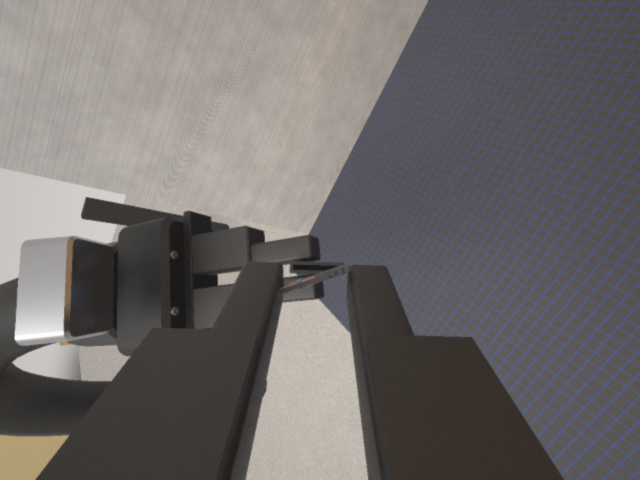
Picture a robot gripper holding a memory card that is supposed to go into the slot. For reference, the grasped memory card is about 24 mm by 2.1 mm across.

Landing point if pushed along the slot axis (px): (316, 276)
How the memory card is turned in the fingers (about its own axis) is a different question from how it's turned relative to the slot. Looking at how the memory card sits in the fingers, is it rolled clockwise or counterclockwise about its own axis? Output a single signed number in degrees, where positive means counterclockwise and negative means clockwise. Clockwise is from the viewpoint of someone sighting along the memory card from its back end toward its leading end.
20
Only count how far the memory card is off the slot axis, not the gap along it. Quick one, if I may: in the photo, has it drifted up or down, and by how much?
Down, 4.5 mm
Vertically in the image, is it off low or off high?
Low
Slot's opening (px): (316, 267)
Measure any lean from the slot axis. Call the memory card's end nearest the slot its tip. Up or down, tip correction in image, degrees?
Down 2°
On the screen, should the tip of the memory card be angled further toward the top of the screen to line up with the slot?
No
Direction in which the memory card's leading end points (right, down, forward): [-0.01, 0.08, 1.00]
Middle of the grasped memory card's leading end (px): (316, 276)
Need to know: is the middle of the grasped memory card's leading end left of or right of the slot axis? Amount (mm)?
0.2 mm left
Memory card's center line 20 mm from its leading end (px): (315, 278)
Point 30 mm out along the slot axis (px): (316, 265)
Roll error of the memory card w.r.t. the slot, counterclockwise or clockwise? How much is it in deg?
20 degrees counterclockwise
